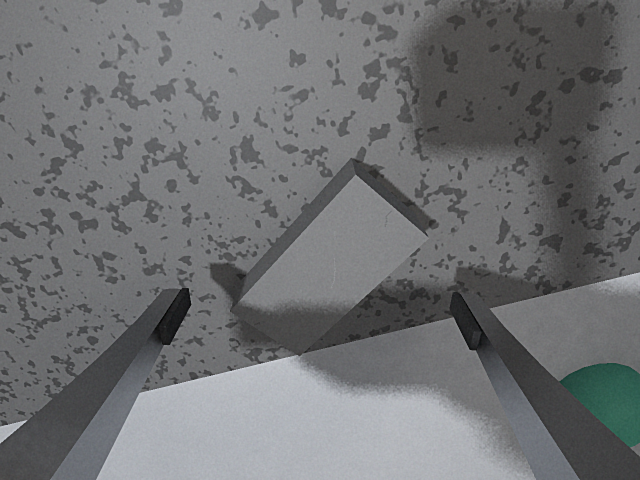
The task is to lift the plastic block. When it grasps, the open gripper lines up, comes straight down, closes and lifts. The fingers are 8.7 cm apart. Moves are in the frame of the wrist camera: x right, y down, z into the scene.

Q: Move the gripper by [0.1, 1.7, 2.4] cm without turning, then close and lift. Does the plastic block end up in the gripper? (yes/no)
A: no

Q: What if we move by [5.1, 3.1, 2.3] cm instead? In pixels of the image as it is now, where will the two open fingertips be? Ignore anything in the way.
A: [338, 365] and [558, 369]

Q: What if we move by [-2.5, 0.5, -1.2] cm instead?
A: [96, 317] and [382, 322]

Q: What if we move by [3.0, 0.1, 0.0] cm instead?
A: [280, 299] and [540, 303]

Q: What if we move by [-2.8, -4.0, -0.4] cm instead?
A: [99, 173] and [367, 178]

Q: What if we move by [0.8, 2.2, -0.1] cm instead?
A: [212, 361] and [473, 366]
